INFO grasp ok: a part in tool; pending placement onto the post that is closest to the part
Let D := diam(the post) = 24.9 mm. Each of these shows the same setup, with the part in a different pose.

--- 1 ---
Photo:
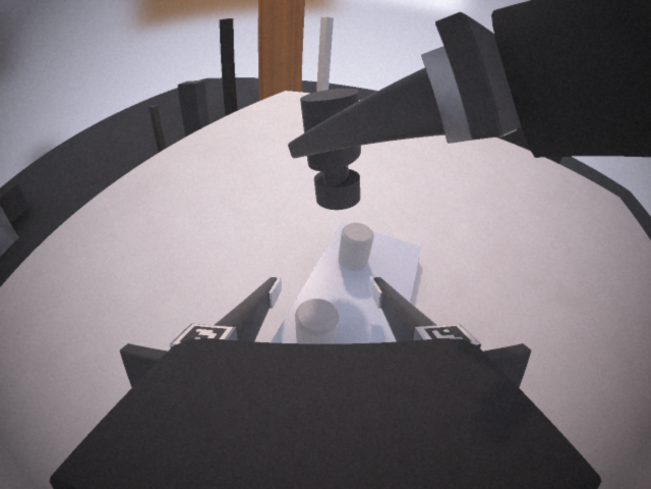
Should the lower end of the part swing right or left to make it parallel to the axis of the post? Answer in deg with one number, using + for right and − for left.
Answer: -8.6
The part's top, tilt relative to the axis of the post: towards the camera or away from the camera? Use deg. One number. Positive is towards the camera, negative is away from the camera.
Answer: -3.5
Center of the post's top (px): x=358, y=231

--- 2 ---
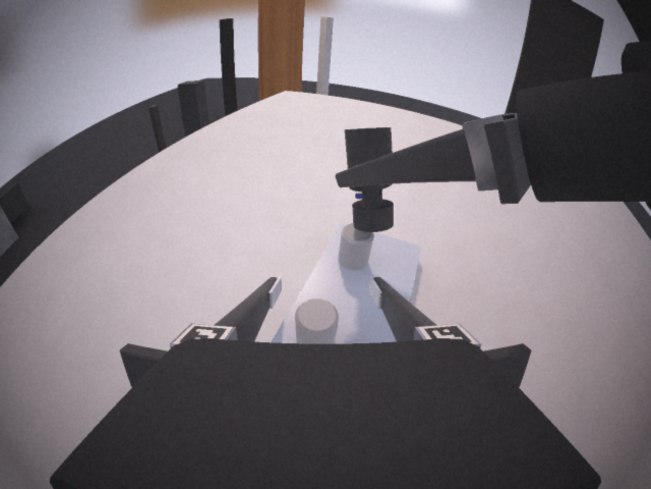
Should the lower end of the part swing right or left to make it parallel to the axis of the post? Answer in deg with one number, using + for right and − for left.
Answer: -13.0
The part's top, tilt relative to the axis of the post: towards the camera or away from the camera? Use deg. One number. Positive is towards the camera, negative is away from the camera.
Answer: -17.4
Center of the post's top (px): x=358, y=231

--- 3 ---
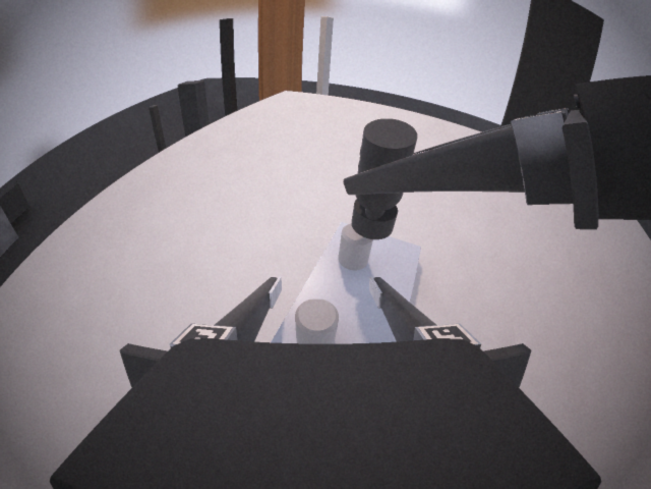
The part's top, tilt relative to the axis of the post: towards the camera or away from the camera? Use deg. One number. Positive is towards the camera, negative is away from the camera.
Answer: 1.6
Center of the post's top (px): x=358, y=231

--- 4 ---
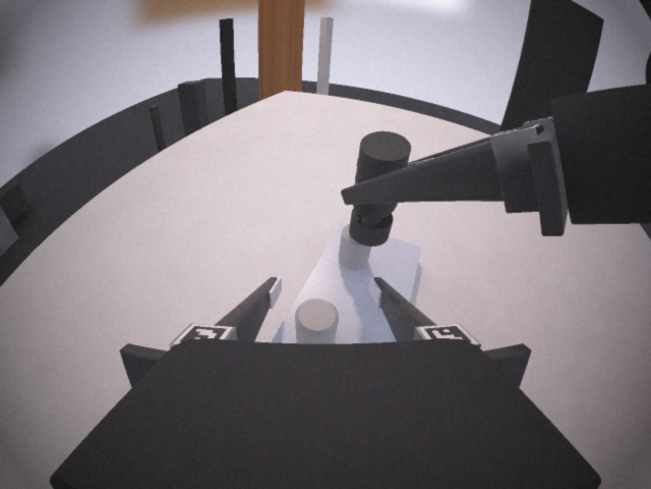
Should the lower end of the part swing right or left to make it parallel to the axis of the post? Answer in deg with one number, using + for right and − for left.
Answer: 0.0
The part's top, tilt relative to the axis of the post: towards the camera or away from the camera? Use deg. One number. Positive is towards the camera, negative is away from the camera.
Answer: 0.0
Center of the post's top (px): x=358, y=231

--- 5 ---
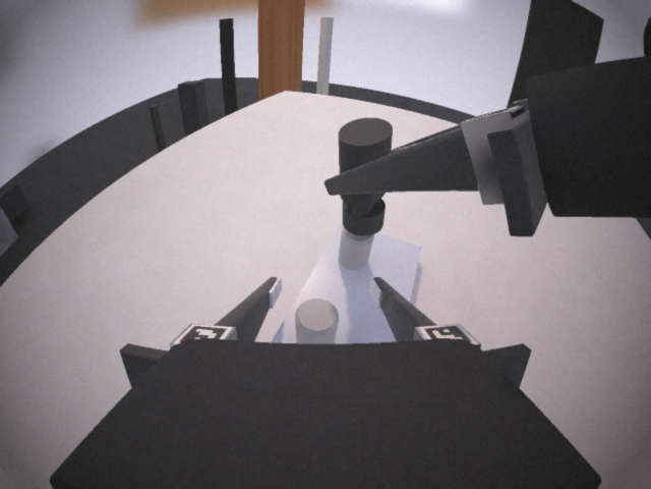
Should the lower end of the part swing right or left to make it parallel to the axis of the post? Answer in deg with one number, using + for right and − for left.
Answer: -5.9
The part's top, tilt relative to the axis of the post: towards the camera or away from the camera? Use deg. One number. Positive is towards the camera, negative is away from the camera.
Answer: 1.6
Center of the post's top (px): x=358, y=231
